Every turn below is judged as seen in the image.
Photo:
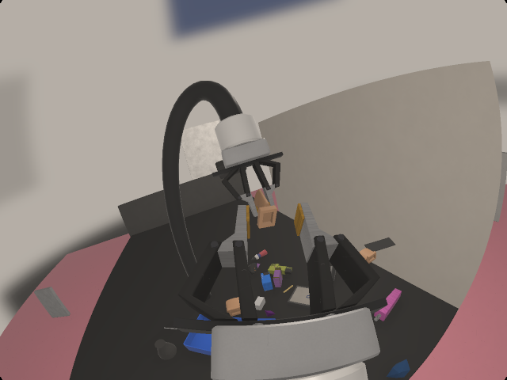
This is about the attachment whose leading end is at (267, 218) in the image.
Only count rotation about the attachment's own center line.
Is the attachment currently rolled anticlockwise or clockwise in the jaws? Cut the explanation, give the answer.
clockwise
